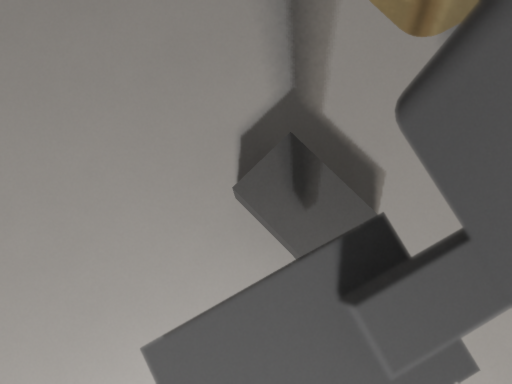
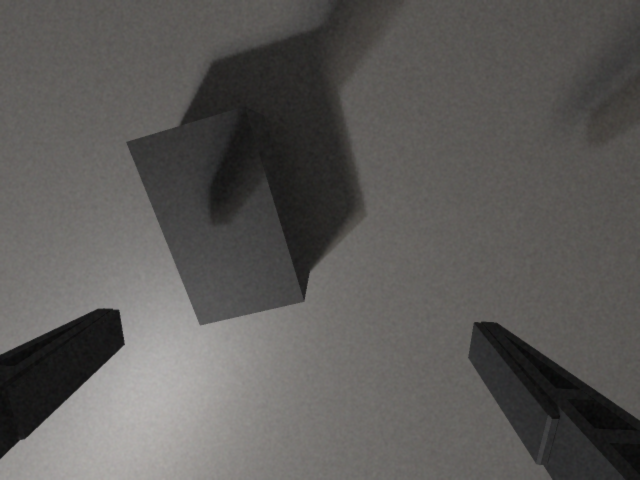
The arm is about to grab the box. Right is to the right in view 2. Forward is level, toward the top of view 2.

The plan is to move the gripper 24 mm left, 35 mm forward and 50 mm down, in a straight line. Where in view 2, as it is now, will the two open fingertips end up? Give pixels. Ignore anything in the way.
(126, 187) and (371, 193)

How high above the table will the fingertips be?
13 mm

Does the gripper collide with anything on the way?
No

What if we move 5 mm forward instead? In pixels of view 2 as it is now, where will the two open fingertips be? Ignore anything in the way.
(120, 312) and (472, 325)

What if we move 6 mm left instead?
(104, 326) and (450, 339)

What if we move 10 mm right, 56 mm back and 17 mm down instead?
(196, 432) and (460, 445)

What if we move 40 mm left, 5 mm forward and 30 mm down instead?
(67, 272) and (331, 281)
